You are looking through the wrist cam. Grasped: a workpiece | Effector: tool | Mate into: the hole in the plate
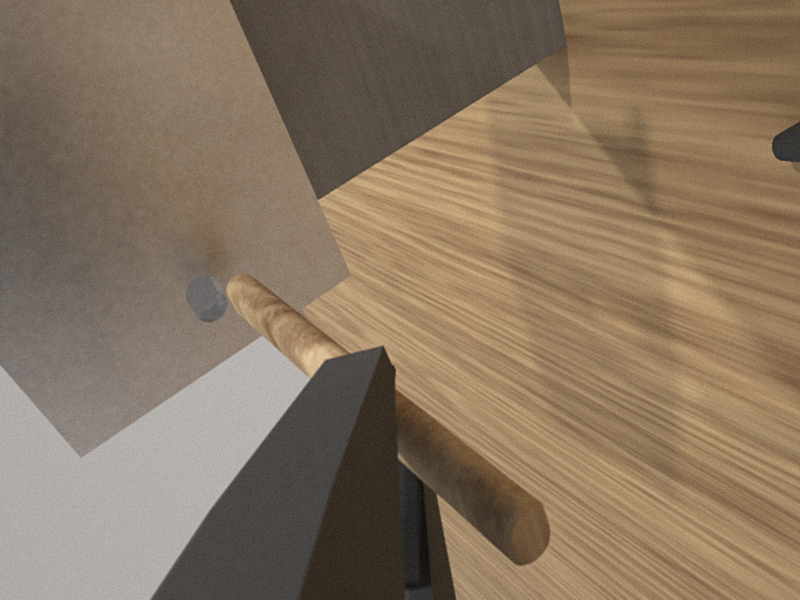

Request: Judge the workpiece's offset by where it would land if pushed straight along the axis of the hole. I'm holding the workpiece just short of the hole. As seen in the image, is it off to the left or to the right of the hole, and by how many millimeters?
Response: To the right, 4 mm
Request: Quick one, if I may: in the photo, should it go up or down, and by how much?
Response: Down, 4 mm
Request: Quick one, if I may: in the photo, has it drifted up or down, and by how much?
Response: Up, 4 mm
